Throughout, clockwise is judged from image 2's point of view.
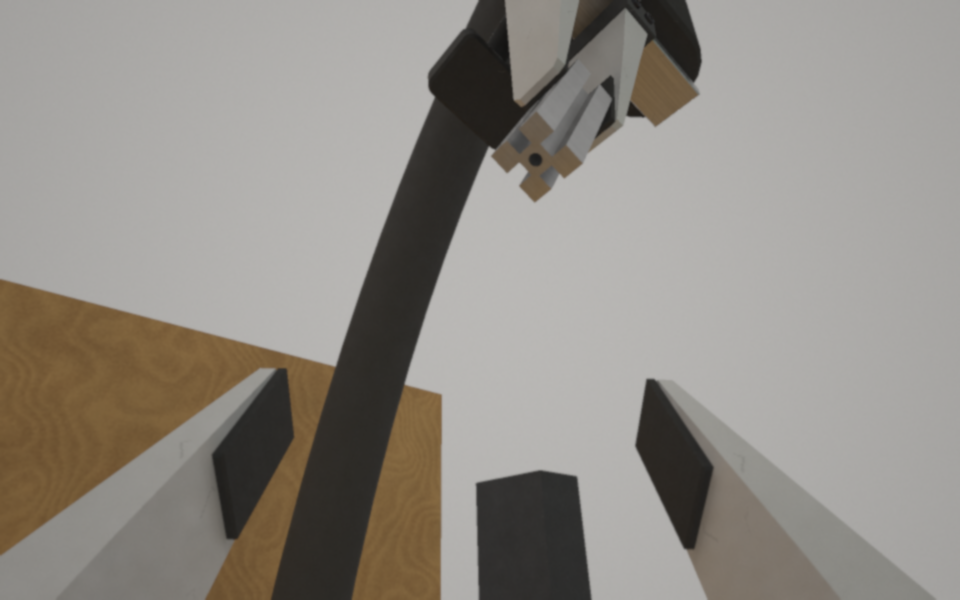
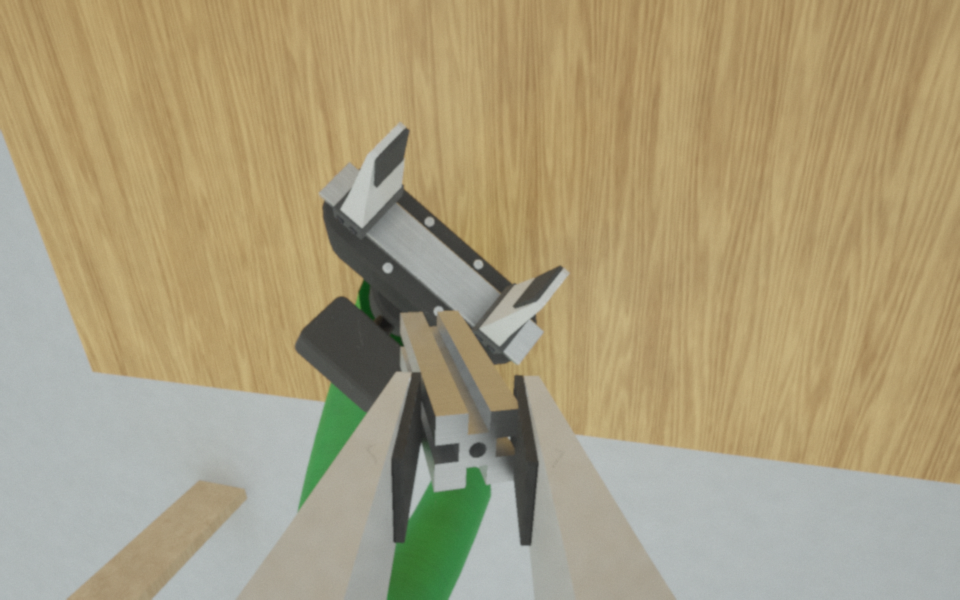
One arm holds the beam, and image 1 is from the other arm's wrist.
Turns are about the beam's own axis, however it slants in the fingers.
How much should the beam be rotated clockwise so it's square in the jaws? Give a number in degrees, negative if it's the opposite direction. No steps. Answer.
-1

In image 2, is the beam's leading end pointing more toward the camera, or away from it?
away

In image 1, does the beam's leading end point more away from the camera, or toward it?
toward
